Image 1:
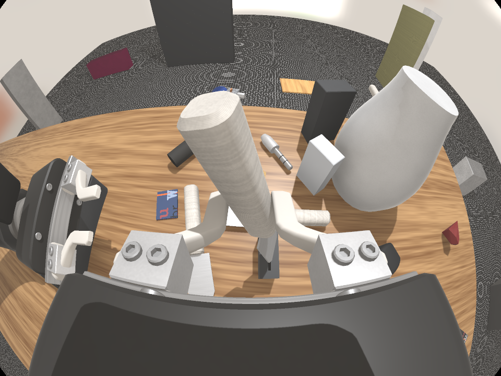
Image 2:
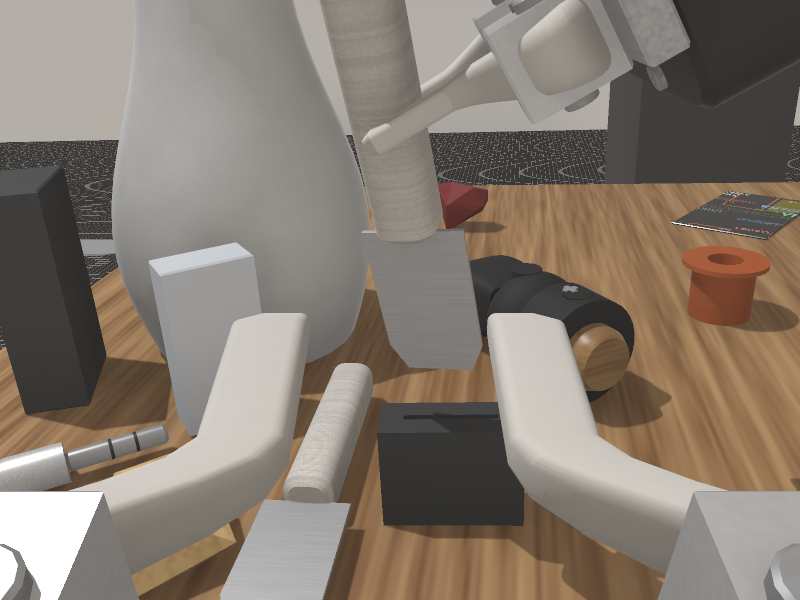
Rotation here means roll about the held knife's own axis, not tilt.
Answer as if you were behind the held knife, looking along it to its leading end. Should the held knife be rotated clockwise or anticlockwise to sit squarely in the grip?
Anticlockwise

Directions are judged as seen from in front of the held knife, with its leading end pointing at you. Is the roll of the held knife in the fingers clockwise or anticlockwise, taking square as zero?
Anticlockwise

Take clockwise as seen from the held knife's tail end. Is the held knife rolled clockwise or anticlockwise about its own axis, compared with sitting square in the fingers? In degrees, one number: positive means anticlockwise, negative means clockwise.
-14

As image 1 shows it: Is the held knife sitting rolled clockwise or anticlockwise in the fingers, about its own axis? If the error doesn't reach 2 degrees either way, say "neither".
Clockwise
